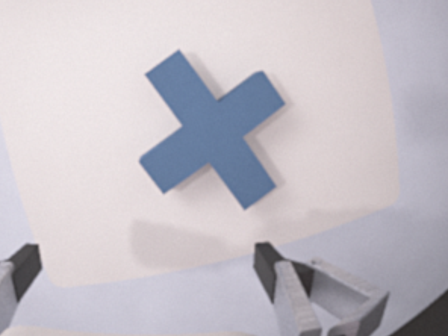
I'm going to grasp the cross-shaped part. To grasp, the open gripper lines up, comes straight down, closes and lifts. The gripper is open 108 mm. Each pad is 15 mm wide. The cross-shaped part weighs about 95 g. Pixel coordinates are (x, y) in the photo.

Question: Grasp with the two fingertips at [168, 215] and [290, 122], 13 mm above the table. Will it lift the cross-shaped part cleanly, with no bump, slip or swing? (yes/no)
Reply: yes
